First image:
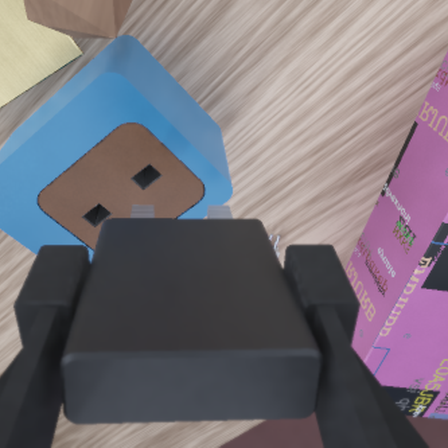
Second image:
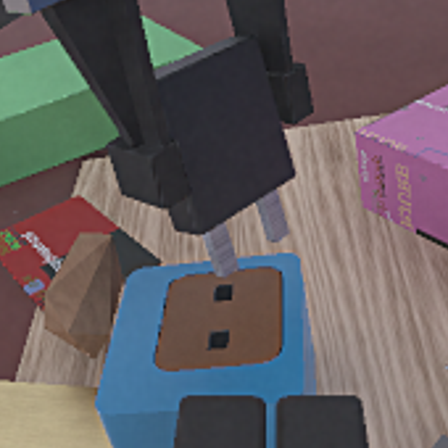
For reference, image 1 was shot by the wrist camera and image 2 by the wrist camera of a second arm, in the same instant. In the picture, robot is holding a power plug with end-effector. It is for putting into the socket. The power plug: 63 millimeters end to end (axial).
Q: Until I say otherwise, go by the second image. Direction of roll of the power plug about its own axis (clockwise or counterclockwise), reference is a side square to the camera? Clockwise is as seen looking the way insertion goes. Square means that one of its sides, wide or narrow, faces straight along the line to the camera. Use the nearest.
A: Counterclockwise
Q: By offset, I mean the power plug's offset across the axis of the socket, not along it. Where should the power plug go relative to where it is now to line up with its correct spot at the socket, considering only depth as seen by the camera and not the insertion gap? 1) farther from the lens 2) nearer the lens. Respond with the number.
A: 2
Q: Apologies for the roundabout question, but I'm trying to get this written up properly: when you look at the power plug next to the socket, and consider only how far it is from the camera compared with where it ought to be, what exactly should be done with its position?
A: Move it closer to the camera
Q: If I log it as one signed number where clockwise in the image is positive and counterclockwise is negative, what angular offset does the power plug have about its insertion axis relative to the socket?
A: 43°
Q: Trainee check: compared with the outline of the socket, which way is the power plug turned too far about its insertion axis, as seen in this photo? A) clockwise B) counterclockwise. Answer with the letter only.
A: A
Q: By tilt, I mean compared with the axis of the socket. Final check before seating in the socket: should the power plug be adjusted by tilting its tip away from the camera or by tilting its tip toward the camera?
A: It should be adjusted by tilting its tip 10° away from the camera.
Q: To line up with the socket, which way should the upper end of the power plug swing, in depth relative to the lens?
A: Toward the lens
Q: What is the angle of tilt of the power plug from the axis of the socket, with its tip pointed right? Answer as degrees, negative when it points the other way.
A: 6
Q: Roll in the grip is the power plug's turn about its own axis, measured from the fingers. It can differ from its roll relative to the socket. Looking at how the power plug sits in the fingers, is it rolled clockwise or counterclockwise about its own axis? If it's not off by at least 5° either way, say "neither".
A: neither
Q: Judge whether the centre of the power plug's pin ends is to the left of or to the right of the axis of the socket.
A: Right
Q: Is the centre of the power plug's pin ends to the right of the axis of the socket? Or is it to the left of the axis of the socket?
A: Right
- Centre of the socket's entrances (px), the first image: (121, 196)
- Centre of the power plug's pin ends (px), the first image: (180, 210)
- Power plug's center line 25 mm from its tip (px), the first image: (184, 257)
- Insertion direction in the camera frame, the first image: [-0.03, -0.45, 0.89]
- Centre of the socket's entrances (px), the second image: (221, 315)
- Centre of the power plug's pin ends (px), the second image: (254, 255)
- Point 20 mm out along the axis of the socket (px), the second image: (208, 260)
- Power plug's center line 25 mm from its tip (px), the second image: (230, 180)
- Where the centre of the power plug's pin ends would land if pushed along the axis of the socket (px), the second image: (259, 280)
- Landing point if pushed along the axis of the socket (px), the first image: (180, 191)
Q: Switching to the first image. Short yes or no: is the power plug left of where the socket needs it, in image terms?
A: No
